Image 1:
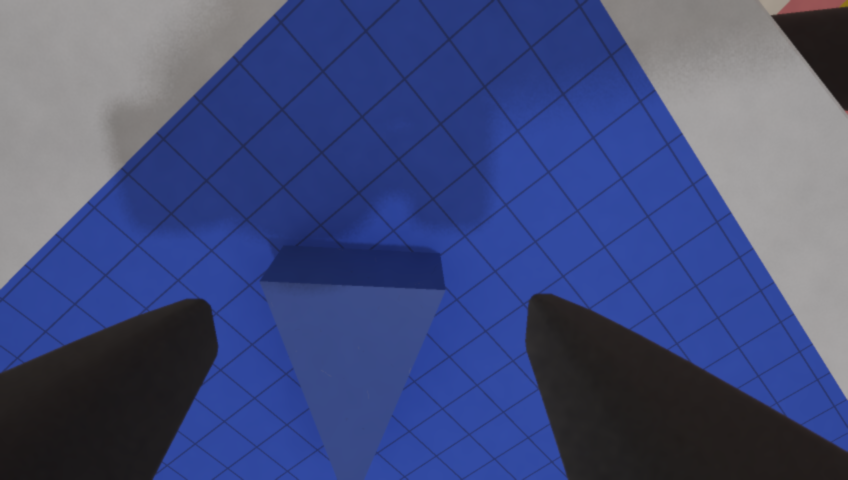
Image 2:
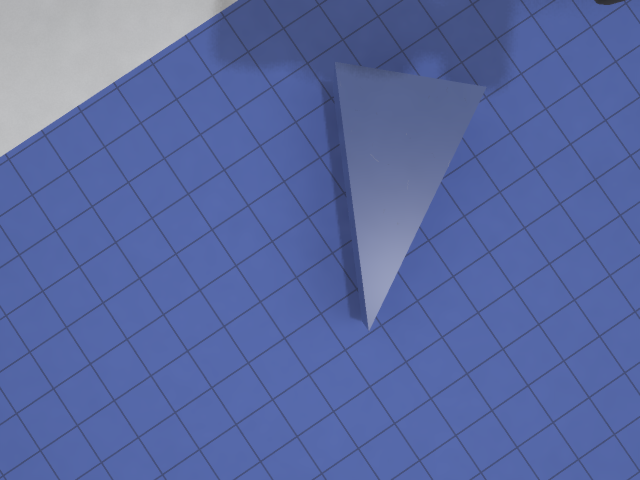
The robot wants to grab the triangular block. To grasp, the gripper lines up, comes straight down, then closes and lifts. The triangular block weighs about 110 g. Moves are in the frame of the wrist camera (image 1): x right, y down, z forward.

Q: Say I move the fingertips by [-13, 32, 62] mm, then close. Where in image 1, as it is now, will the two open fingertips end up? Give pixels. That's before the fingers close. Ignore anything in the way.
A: [253, 382] and [455, 378]

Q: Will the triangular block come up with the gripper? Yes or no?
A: No

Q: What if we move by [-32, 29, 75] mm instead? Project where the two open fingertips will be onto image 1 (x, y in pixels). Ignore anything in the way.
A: [217, 364] and [405, 361]

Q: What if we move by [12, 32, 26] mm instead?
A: [296, 420] and [548, 415]
